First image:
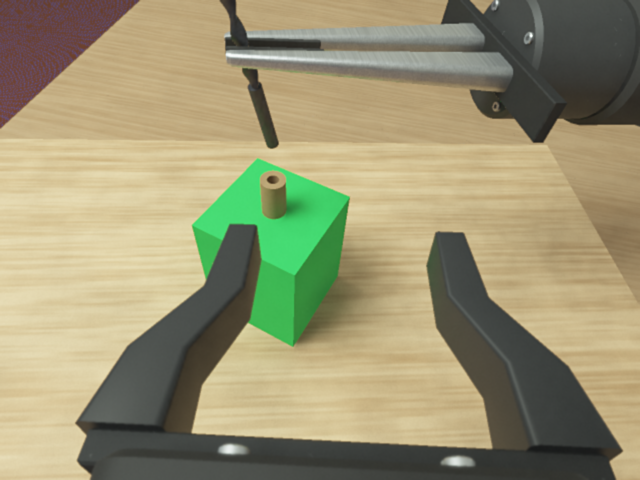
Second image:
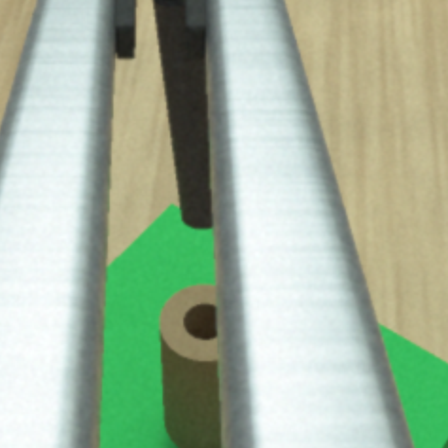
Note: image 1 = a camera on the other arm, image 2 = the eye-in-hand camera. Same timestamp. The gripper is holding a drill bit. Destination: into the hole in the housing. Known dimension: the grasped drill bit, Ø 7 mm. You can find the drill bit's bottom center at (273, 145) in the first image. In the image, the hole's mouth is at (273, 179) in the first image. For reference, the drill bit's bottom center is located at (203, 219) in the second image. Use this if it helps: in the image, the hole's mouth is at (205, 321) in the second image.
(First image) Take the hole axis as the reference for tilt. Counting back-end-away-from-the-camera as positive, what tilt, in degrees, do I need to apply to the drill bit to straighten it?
6 degrees
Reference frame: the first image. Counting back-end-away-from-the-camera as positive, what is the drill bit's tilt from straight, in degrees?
-6 degrees
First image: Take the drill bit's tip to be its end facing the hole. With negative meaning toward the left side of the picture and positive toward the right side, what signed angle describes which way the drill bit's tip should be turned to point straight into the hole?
-11°
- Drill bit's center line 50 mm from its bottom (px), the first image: (248, 66)
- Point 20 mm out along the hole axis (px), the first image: (272, 153)
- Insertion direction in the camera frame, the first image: [-0.06, 0.62, 0.78]
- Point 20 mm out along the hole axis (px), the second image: (203, 240)
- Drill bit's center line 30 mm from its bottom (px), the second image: (182, 51)
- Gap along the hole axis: 25.7 mm
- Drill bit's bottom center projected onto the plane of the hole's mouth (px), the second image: (205, 324)
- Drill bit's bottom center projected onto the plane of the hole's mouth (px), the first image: (274, 179)
